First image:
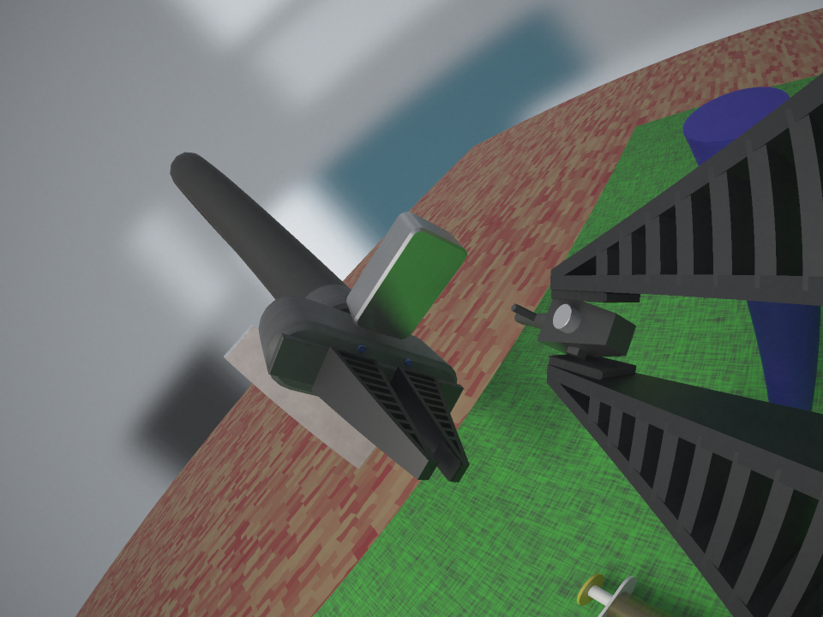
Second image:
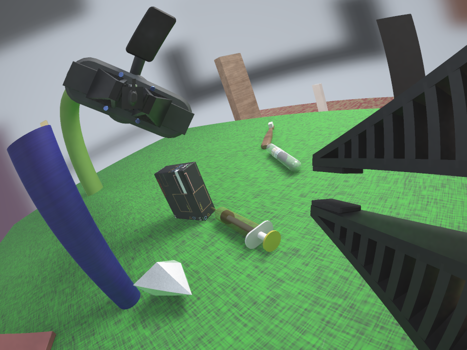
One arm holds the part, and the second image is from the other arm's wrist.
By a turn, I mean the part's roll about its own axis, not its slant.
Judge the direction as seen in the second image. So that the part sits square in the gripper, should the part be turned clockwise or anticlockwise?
Clockwise

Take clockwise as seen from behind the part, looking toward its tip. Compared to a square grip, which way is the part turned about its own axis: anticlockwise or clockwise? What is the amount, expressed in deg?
23° clockwise

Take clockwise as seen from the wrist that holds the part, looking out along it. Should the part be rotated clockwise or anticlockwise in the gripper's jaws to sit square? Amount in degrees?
23° anticlockwise
